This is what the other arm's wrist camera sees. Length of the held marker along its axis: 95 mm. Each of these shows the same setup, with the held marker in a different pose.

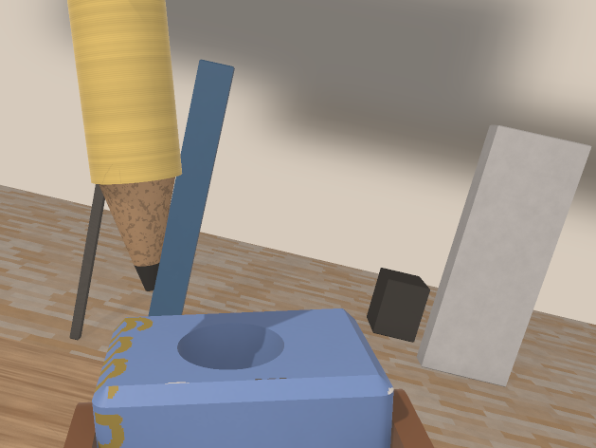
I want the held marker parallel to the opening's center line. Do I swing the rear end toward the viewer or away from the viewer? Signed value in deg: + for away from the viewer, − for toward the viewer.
-4

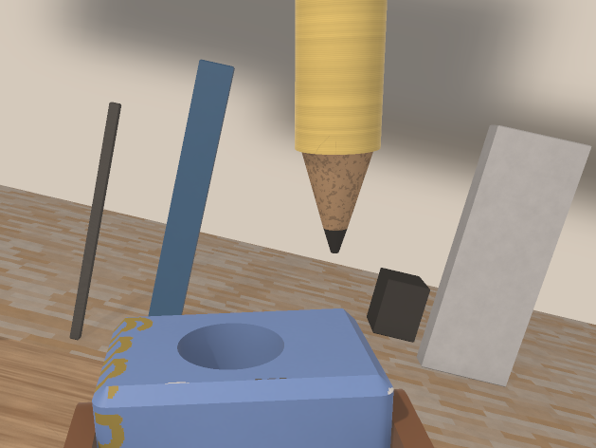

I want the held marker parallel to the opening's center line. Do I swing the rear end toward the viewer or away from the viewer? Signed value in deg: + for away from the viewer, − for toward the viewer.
0

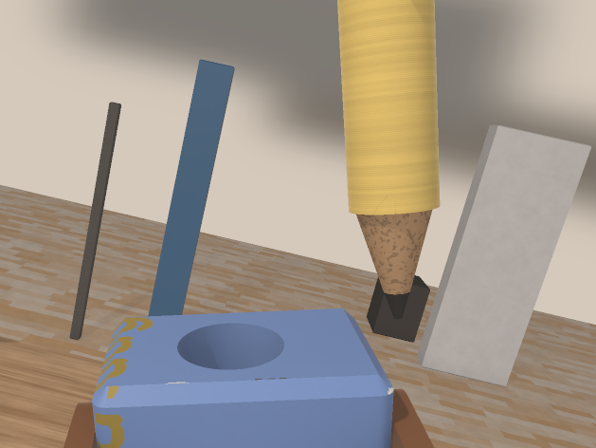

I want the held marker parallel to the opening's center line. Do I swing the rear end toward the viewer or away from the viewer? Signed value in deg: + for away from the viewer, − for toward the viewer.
-7

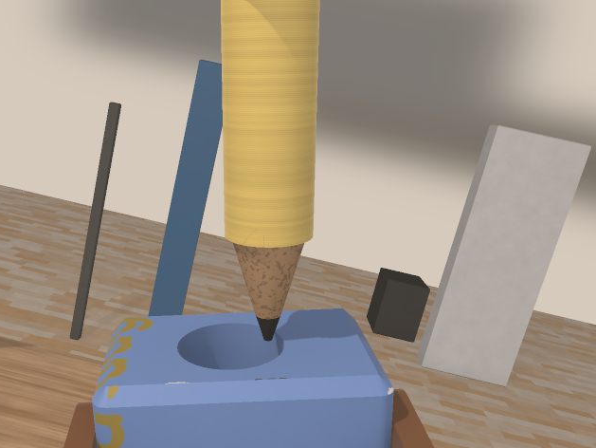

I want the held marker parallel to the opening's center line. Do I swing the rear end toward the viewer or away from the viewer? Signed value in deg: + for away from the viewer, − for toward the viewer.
0

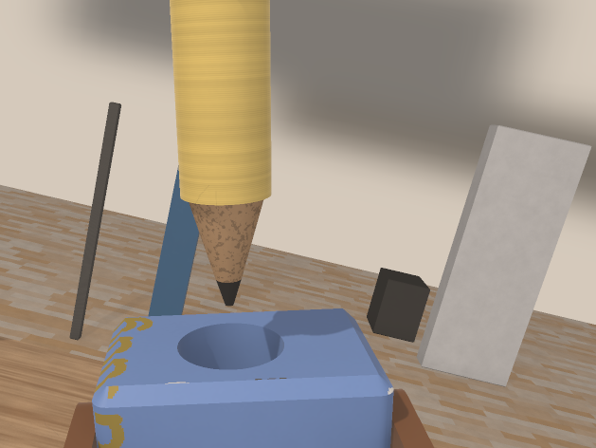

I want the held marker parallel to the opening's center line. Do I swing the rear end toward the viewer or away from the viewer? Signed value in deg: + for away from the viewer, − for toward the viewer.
0

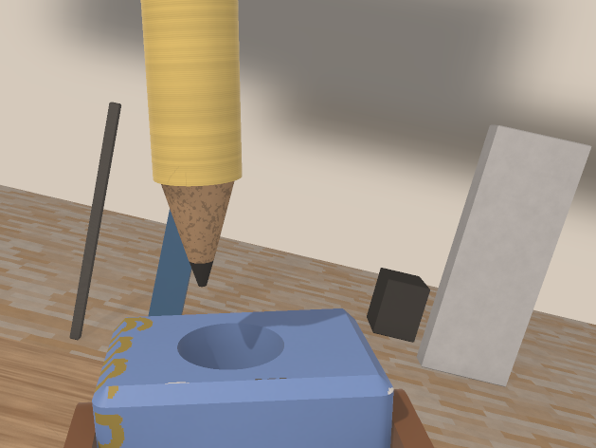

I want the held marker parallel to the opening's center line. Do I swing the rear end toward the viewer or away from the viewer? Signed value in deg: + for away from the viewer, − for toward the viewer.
0

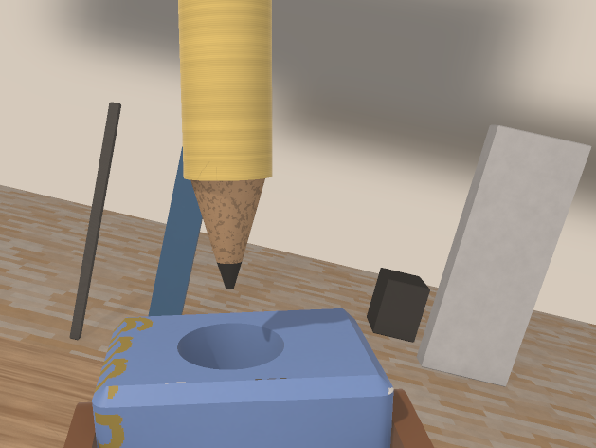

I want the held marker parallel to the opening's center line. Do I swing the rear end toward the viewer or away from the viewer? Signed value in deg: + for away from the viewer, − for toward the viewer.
-6

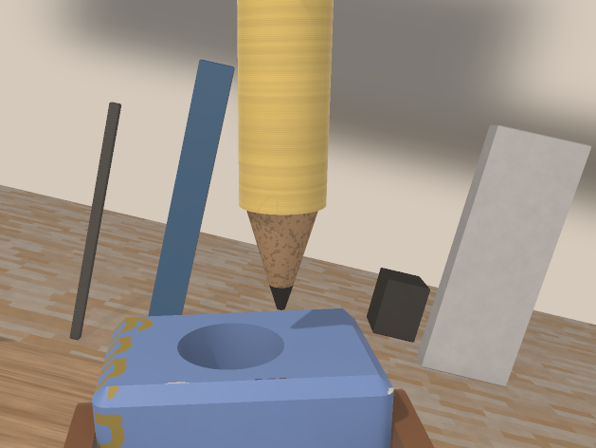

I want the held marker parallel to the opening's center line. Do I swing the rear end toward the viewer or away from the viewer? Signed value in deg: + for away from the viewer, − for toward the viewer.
0
